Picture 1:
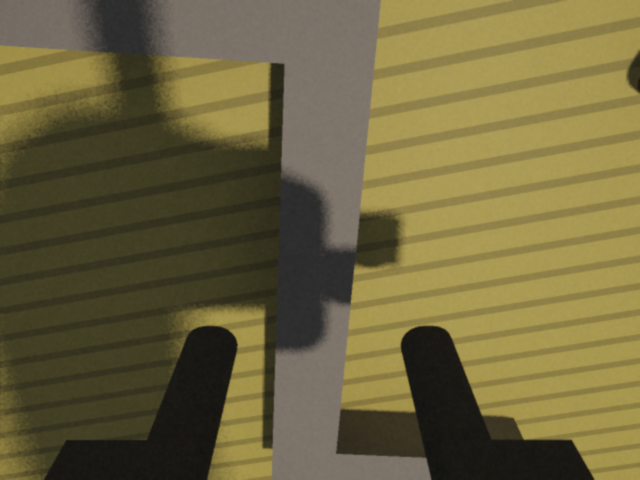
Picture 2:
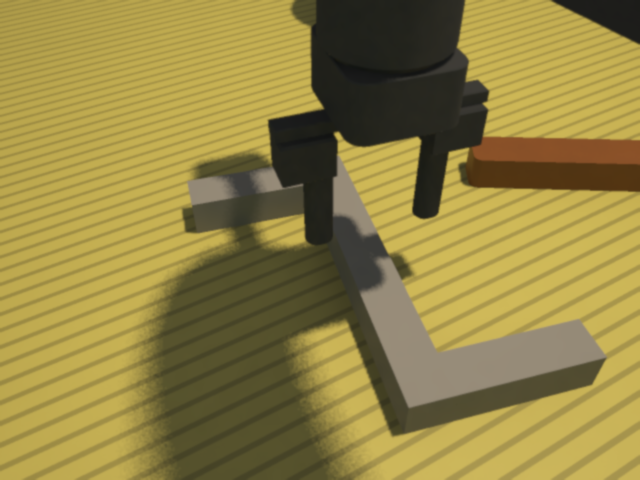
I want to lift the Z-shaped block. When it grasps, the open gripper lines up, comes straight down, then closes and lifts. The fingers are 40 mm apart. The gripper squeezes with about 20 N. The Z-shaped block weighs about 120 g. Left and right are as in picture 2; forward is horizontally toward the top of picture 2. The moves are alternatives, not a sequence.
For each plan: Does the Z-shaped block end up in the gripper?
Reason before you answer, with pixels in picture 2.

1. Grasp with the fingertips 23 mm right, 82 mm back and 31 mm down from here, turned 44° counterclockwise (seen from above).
Open fingertips: [421, 462] and [455, 382]
Their height above the table: 11 mm
Way in: a finger hits the Z-shaped block at [470, 365].
Answer: No

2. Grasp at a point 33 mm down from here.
Open fingertips: [331, 284] and [406, 265]
Their height above the table: 9 mm
Way in: clear.
The fingers overlap it by 12 mm from their tips.
Width at the pads: 20 mm
Once gripped, the pads press on it head-on.
Weight: about 120 g
Center of mass: [366, 271], 1 mm horizontally from the middle of where it's gripped
The pads can hold that.
Answer: Yes
